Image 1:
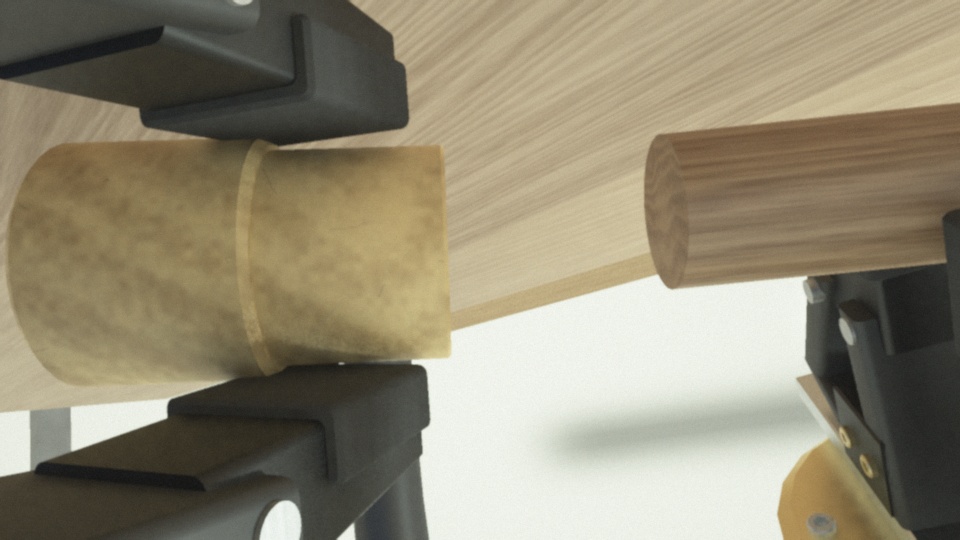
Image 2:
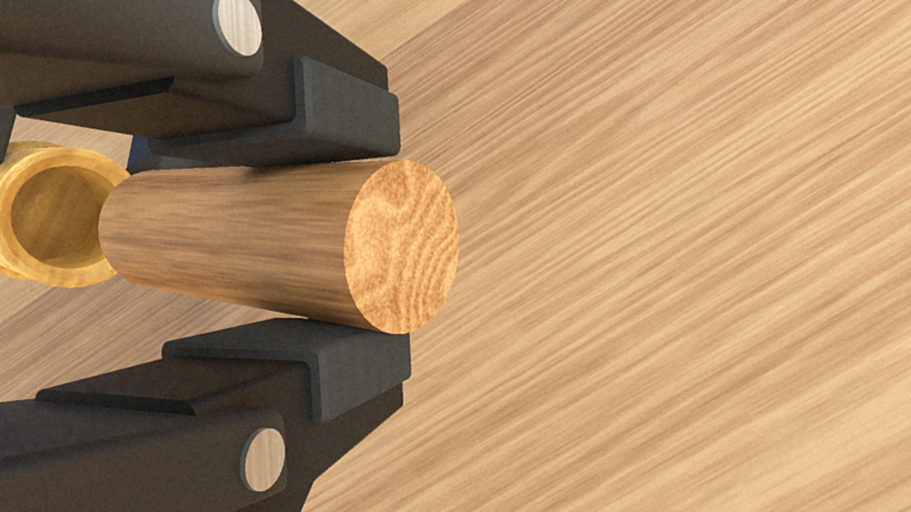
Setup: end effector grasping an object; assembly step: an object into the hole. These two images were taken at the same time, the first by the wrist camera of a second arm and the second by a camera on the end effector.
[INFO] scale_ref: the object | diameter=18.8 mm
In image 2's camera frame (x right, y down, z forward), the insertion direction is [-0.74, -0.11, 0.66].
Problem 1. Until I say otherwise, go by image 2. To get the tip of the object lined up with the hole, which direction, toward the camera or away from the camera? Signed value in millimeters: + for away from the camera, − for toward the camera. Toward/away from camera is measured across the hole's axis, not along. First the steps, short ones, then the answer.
Image 2: tip at (160, 229), hole at (75, 218)
Image 1: tip at (663, 212), hole at (447, 252)
Let g be the gap along the axis, d the offset away from image 2's camera, and s the offset downward in image 2
s ≈ -0.7 mm
In image 2 it looks 11.6 mm out along the axis: 0.3 g + 0.96 d + 0.01 s = 11.6
In image 1 it looks 26.4 mm out along the axis: 1.0 g = 26.4
Solving: g = 26.4 mm, d = 3.8 mm
Answer: -3.8
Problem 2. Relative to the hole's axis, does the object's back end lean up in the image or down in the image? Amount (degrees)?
Up, 3°
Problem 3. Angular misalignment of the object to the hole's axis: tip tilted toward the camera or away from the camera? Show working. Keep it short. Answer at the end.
If it were straight, the object would be seen about 23° from end-on
It's seen about 28° from end-on
Its back end leans 28 - 23 = 5° away from the camera, so its tip points toward the camera
Answer: Toward
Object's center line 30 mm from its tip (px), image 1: (914, 187)
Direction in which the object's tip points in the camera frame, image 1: [-0.99, 0.10, 0.03]
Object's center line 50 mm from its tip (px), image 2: (393, 246)
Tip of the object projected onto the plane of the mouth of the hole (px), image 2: (100, 219)
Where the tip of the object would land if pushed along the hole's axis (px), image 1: (446, 220)
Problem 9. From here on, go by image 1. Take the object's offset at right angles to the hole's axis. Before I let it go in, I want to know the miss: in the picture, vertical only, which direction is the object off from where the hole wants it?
Up
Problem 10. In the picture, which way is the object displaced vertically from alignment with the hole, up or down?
Up
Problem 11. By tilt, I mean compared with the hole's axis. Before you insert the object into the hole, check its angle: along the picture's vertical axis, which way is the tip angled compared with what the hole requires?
Down
